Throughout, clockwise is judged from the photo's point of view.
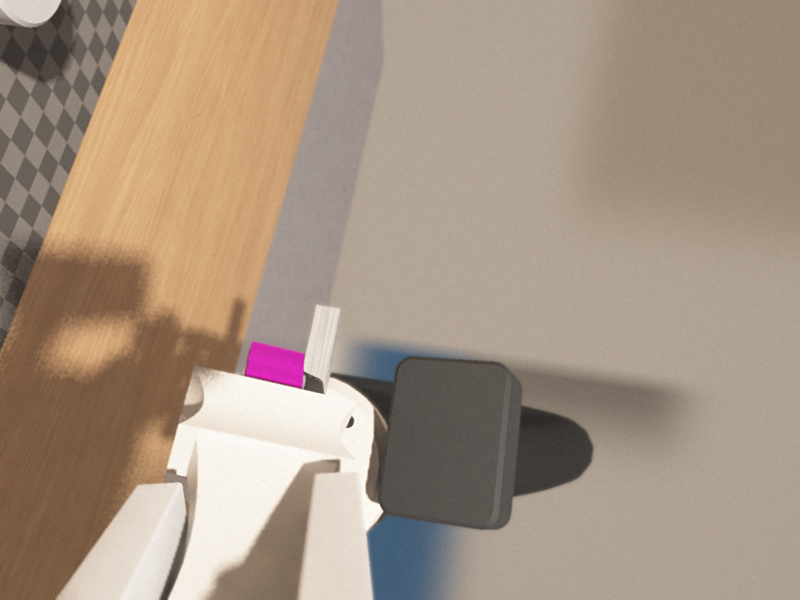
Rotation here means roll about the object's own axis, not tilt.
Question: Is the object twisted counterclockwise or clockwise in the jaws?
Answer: clockwise
